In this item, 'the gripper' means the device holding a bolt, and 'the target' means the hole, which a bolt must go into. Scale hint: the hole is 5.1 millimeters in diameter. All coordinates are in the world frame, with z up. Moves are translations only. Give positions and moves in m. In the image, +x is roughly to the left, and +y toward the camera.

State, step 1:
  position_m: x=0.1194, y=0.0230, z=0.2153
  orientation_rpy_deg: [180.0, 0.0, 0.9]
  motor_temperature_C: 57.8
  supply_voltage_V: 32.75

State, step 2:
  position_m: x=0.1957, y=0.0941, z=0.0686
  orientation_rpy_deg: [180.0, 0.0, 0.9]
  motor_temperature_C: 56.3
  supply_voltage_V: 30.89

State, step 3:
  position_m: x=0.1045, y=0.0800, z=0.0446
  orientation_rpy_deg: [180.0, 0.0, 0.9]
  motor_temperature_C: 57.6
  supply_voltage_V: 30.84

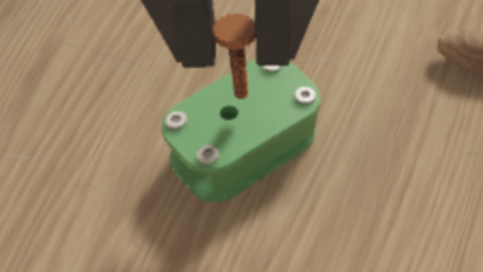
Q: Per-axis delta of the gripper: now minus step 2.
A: x=-0.0912, y=-0.0141, z=-0.0240
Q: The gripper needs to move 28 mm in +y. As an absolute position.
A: x=0.1045, y=0.1080, z=0.0446
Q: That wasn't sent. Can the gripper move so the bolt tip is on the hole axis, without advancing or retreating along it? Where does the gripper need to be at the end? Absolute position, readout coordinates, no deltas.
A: x=0.1080, y=0.0810, z=0.0446
